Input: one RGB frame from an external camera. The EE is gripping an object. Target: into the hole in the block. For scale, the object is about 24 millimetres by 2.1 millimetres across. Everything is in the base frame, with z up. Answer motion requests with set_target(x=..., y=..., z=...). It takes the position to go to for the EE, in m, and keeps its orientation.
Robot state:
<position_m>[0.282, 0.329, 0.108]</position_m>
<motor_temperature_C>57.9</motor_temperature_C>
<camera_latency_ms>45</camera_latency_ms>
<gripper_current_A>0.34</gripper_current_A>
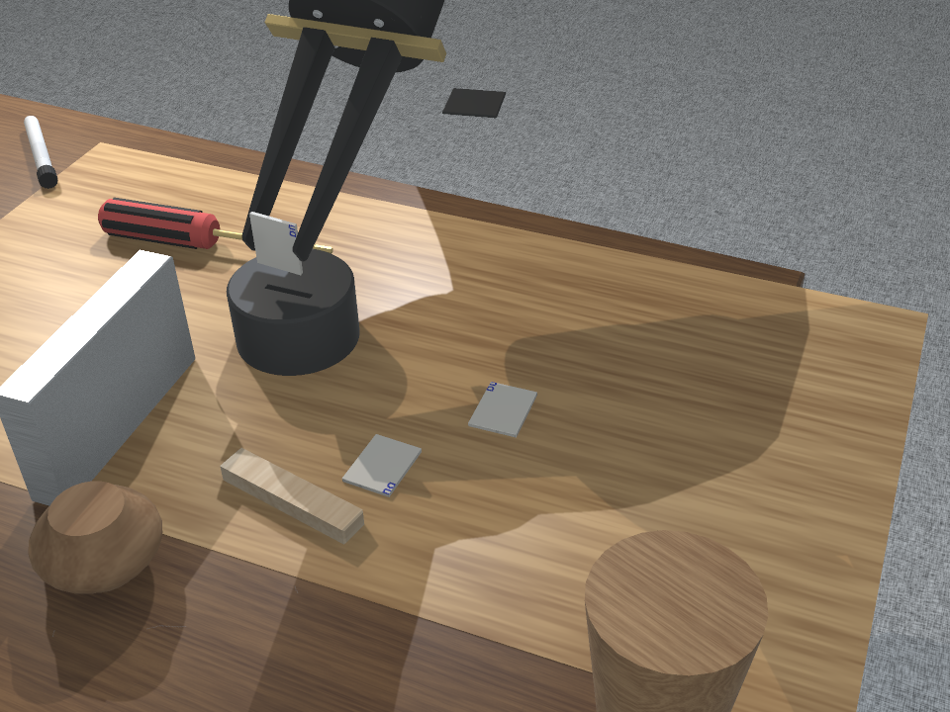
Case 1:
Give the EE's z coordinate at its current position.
0.108
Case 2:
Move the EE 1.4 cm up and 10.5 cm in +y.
set_target(x=0.282, y=0.434, z=0.122)
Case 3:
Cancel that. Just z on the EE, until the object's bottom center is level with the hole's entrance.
set_target(x=0.282, y=0.329, z=0.096)
